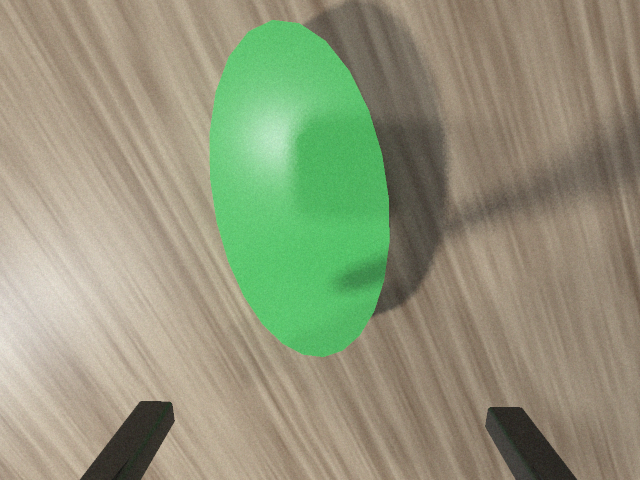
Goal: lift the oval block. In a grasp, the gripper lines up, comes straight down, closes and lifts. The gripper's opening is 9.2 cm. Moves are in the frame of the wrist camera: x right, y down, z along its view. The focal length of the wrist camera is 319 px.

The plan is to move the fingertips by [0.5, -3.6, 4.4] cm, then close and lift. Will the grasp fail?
No

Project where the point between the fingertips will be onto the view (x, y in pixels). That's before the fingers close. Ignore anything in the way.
[337, 275]

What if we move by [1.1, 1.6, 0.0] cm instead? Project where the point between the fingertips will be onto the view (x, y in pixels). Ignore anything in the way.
[366, 468]

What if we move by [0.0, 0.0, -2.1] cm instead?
[330, 462]

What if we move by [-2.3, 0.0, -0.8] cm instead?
[244, 431]

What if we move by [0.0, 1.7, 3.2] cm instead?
[325, 412]

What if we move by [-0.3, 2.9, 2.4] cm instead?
[317, 457]
